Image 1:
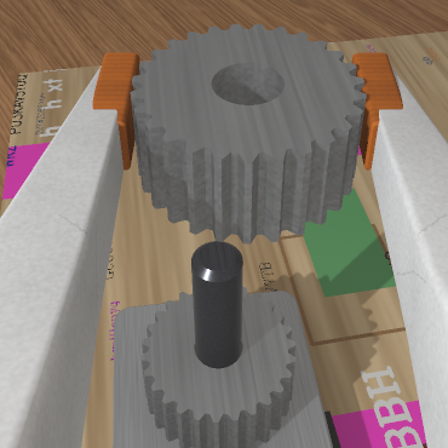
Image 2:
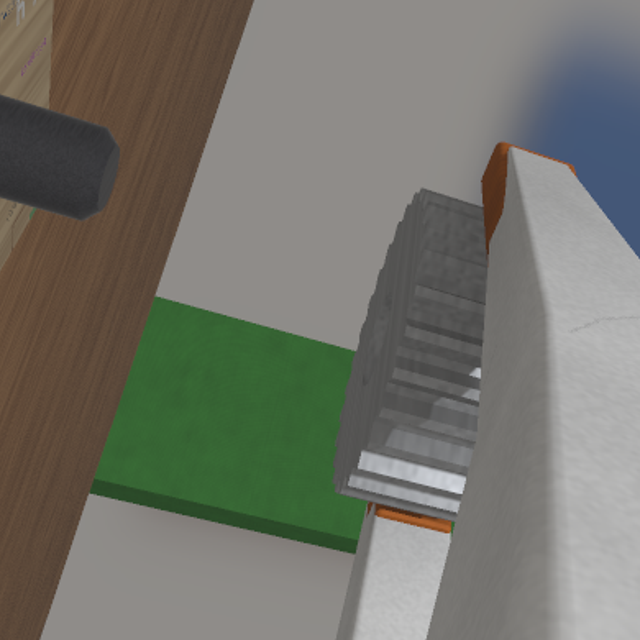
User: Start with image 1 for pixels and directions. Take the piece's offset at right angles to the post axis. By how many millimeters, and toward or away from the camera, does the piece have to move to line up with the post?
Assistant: 10.4 mm away from the camera.
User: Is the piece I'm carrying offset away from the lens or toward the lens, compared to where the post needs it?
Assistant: It's offset toward the lens.
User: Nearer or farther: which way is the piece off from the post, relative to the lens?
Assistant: Nearer
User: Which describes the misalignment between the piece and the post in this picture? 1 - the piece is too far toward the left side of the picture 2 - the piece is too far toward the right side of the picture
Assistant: 2
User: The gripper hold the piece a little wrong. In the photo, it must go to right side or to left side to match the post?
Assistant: Left side
